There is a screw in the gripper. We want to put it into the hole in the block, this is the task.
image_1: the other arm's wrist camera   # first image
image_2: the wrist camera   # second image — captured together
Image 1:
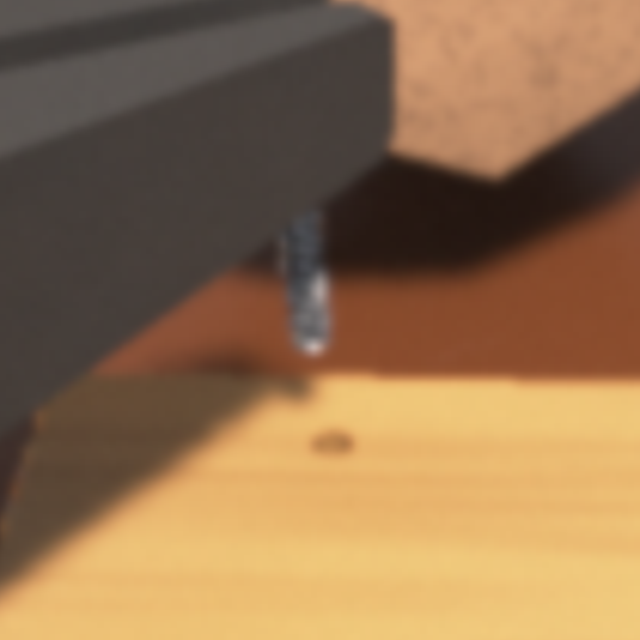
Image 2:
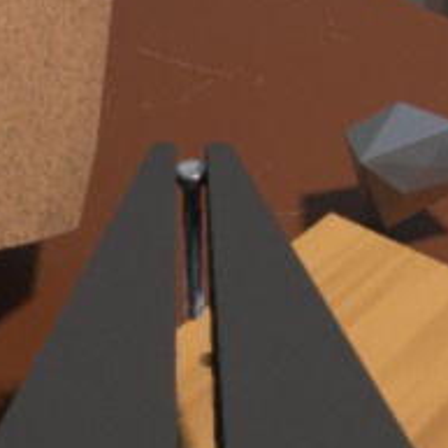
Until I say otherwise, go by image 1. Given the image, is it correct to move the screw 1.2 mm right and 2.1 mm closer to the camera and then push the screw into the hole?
Not yet. Tilt the screw's upper end 2.0° right, pivoting on its bottom. Then make that move, and slide it straight in.
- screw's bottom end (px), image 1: [311, 341]
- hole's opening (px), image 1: [332, 443]
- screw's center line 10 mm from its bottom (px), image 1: [300, 231]
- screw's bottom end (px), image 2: [193, 314]
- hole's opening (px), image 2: [209, 359]
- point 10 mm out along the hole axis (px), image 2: [209, 307]
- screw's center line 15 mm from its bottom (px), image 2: [192, 234]
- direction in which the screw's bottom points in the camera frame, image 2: [0.02, 0.93, 0.37]
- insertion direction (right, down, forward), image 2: [0.00, 0.94, 0.34]
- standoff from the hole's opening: 8.4 mm
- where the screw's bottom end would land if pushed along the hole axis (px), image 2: [193, 359]
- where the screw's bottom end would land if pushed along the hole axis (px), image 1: [316, 427]

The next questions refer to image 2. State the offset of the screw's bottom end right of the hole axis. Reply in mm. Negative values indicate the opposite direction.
-2.4

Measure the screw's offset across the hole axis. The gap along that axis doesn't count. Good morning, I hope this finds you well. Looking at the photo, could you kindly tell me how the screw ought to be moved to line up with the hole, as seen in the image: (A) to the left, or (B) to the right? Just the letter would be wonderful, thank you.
B
